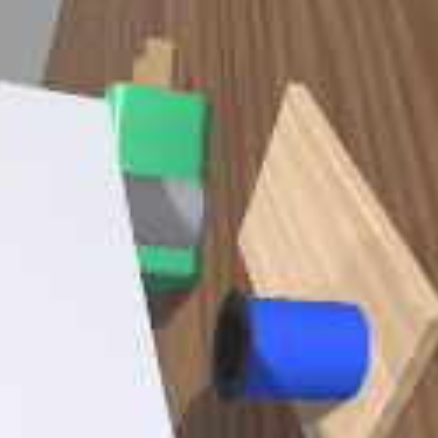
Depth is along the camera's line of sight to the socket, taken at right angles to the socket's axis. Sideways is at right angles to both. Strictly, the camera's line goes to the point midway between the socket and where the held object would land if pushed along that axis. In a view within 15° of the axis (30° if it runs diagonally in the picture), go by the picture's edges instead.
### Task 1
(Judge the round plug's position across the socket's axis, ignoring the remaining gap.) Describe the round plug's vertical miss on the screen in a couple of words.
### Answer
Too far up
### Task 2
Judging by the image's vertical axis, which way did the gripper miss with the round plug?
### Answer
Up
